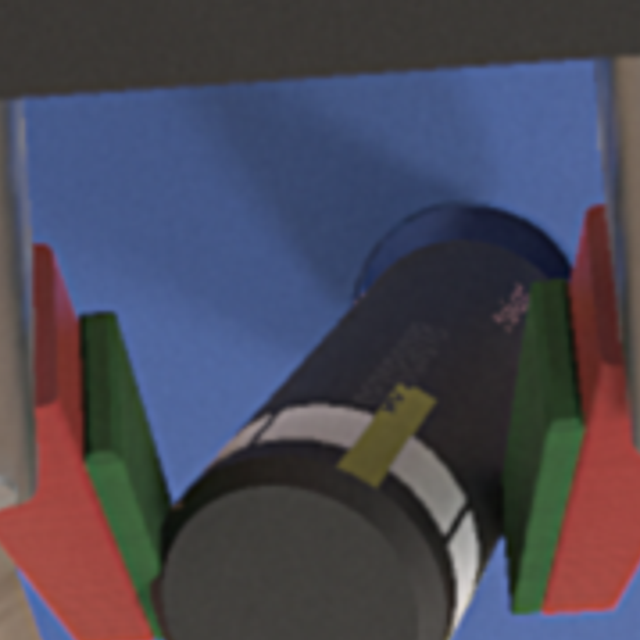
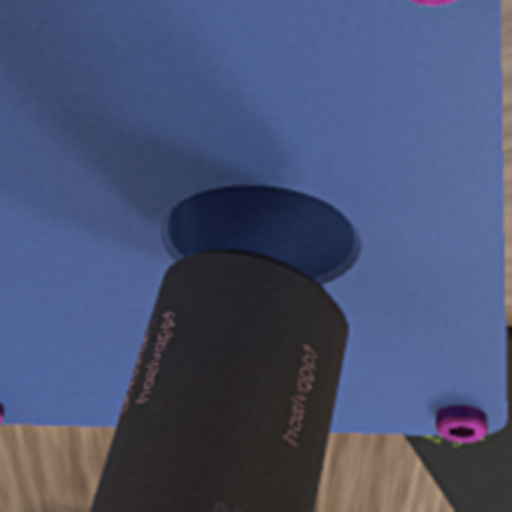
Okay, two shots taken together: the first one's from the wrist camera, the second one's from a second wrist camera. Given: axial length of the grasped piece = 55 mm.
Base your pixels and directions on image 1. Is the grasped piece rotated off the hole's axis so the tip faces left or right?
Right
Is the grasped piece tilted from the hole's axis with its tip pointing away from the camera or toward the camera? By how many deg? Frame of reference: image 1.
Toward, 1°
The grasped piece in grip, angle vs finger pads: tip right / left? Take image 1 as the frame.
Right
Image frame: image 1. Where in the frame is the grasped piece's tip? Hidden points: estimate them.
(469, 348)
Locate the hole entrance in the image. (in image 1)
(470, 318)
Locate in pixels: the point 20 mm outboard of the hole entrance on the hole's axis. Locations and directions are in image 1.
(465, 392)
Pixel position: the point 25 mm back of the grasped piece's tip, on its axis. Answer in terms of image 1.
(400, 448)
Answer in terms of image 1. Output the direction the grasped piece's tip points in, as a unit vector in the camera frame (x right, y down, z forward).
[0.25, -0.42, 0.87]
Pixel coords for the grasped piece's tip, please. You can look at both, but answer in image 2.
(257, 296)
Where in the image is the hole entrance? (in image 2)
(260, 241)
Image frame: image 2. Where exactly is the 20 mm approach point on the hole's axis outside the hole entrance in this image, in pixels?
(252, 429)
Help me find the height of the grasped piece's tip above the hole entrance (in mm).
5.9 mm
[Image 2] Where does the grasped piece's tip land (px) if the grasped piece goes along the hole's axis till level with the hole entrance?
(259, 245)
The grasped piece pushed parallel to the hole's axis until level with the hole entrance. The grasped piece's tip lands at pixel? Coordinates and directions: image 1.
(470, 327)
